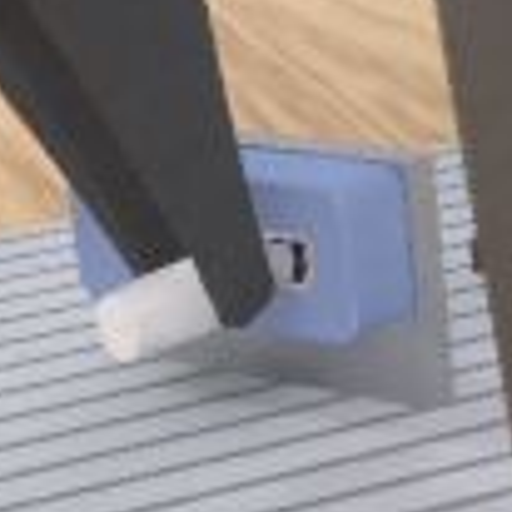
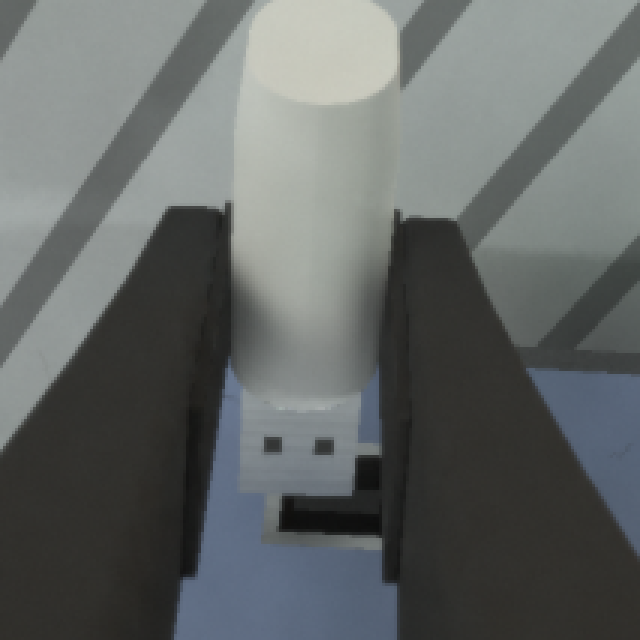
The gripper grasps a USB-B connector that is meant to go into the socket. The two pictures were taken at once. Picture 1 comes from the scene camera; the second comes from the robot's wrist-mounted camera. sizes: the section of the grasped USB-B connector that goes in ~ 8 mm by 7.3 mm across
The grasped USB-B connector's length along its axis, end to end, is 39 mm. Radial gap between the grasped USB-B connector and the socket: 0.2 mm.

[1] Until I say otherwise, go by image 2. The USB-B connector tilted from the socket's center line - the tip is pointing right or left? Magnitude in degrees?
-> 0°

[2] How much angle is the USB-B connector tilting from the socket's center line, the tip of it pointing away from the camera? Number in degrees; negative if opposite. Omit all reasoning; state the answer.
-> 0

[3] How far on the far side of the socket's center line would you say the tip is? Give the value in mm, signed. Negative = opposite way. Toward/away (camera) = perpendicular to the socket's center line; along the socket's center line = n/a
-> -1.8

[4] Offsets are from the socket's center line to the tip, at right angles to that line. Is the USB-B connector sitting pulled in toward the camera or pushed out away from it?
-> Pulled in toward the camera, 1.8 mm.

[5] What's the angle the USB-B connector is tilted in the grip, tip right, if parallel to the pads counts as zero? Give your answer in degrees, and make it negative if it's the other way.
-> 0

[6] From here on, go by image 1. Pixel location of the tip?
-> (277, 263)

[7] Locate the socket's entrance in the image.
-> (289, 261)

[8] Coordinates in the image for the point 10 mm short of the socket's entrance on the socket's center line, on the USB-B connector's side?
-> (250, 277)

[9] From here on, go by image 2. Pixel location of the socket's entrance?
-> (337, 493)

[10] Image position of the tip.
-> (297, 456)

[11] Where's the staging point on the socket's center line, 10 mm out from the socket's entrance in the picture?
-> (345, 405)

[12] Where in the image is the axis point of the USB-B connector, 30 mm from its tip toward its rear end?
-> (317, 151)

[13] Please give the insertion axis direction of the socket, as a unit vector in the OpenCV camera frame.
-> [-0.11, 0.81, 0.58]

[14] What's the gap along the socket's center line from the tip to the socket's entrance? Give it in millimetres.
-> 6.3 mm

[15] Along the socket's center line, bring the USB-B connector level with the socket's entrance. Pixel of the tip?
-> (294, 511)

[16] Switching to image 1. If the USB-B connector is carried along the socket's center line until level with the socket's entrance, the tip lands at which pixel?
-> (301, 253)
